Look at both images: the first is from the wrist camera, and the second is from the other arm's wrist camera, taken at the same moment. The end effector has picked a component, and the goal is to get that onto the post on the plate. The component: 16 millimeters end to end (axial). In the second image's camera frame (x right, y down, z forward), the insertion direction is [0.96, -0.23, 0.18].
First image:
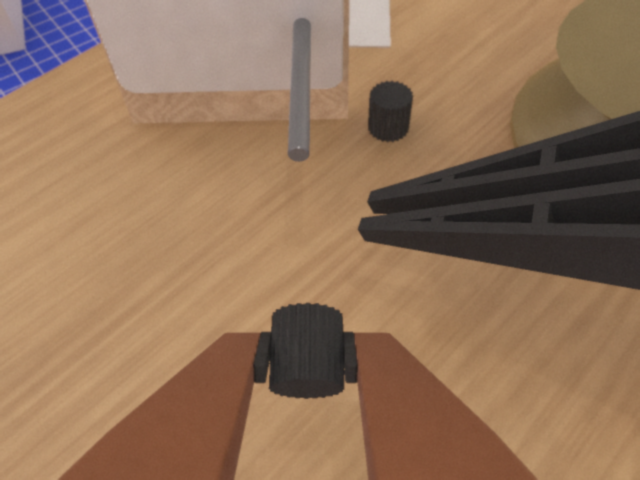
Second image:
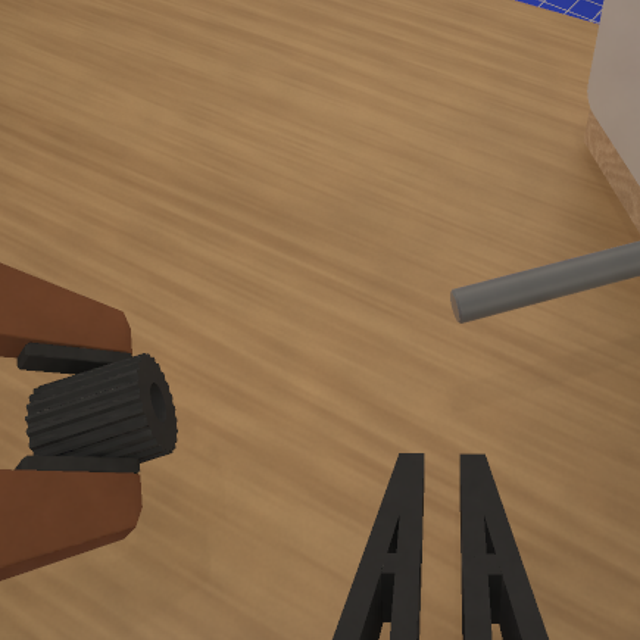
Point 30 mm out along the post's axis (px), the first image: (295, 250)
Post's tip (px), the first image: (298, 155)
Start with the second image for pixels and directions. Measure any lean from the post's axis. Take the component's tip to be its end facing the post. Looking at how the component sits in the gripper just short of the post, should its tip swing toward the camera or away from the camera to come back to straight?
Its tip should swing 5° away from the camera.
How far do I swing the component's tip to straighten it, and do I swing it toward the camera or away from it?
5°, away from the camera
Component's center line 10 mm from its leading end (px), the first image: (307, 361)
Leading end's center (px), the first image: (307, 316)
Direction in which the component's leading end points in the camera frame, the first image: [0.00, -0.88, 0.48]
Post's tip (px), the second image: (454, 307)
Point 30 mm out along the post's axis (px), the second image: (270, 355)
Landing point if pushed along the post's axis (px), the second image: (460, 322)
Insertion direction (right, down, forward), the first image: [0.00, -0.82, 0.57]
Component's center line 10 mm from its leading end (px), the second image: (91, 424)
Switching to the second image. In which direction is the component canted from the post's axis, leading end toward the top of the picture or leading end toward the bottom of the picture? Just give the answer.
Up
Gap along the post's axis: 47.3 mm
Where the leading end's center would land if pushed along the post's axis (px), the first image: (309, 155)
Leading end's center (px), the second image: (158, 402)
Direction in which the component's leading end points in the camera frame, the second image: [0.95, -0.29, 0.10]
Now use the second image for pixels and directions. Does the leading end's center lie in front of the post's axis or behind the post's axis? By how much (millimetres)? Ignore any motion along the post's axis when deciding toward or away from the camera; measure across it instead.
1.4 mm in front
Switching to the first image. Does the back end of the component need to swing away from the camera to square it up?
No
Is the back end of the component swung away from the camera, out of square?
Yes
